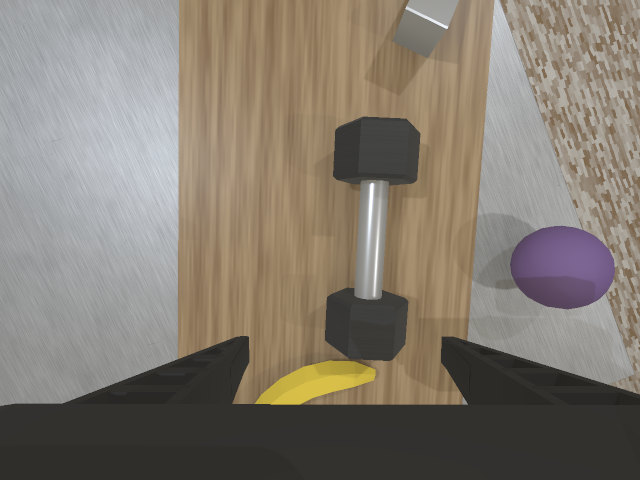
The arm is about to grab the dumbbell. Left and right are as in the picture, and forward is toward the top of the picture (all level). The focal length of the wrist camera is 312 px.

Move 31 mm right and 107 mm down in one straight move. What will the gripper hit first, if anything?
Nothing

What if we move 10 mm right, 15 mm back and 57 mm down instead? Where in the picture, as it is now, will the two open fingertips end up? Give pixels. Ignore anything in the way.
(286, 333) and (422, 333)

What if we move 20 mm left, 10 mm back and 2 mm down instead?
(208, 369) and (396, 369)

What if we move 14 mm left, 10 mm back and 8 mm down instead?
(223, 361) and (404, 362)

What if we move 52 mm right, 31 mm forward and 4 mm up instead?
(366, 284) and (568, 284)

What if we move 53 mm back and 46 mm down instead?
(268, 400) and (409, 401)

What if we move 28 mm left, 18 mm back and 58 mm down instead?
(227, 336) and (361, 336)

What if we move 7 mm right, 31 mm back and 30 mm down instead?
(275, 379) and (430, 380)
